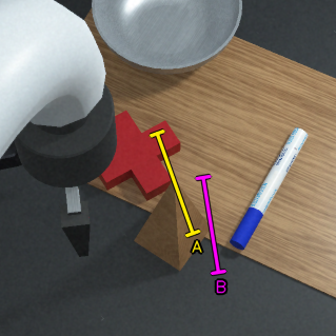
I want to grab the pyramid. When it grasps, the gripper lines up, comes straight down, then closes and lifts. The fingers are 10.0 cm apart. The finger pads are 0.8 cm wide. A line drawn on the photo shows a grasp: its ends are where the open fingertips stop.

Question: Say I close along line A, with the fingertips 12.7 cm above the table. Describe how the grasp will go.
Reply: It's held firmly, and lifts cleanly.
